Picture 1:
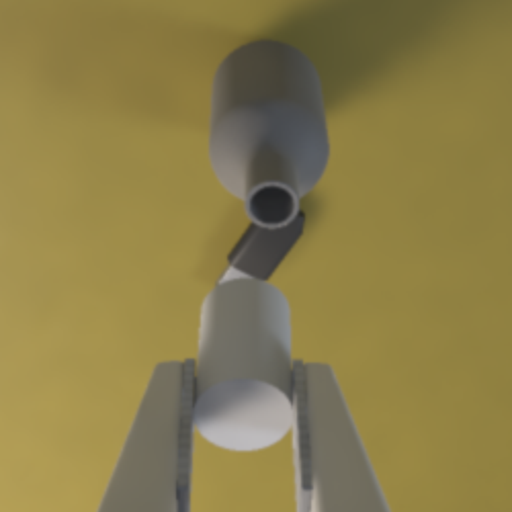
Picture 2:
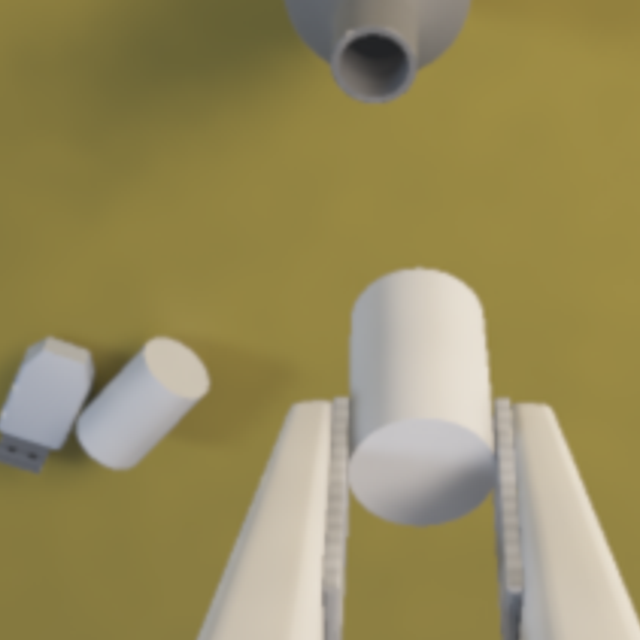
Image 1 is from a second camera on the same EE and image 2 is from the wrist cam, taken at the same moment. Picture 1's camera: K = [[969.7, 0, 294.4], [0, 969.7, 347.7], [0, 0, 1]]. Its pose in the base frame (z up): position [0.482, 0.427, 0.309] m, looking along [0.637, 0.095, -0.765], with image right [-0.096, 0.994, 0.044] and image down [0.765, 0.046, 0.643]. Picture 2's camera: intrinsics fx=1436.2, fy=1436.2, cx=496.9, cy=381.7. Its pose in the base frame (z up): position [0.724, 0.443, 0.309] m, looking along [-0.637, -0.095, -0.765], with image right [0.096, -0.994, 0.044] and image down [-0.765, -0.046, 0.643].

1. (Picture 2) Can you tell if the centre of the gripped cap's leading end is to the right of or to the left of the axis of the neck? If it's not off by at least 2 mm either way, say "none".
right
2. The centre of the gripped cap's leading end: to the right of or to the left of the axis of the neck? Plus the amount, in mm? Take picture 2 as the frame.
right, 7.2 mm
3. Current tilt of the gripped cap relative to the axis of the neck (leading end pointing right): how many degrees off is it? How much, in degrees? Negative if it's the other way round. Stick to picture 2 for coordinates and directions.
-1
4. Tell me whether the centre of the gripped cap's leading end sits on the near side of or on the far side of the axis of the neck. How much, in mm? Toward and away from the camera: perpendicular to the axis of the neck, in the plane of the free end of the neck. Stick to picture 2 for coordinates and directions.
far side, 8.9 mm
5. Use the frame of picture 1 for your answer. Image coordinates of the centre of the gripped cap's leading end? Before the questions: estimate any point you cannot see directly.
(245, 312)
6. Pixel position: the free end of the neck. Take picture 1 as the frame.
(272, 205)
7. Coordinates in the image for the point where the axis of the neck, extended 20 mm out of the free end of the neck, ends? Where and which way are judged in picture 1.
(274, 249)
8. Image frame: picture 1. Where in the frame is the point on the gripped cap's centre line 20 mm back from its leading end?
(244, 377)
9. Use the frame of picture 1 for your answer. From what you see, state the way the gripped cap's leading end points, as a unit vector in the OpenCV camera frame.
[-0.02, -0.64, 0.77]
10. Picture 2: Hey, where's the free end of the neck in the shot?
(374, 66)
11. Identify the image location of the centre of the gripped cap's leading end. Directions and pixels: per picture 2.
(417, 321)
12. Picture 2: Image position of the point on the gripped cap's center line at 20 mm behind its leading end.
(420, 417)
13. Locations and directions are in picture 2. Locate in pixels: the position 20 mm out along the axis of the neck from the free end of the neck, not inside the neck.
(371, 128)
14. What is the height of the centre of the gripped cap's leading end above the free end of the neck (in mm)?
56.2 mm
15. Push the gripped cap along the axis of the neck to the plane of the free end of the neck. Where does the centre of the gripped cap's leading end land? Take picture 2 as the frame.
(417, 116)
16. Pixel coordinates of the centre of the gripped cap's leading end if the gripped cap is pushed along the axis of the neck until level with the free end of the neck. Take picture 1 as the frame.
(244, 173)
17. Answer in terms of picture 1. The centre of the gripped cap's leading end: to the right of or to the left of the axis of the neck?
left
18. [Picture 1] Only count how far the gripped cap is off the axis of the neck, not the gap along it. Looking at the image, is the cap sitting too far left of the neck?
Yes
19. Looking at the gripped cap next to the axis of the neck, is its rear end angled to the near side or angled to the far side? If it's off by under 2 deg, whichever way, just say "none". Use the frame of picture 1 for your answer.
none
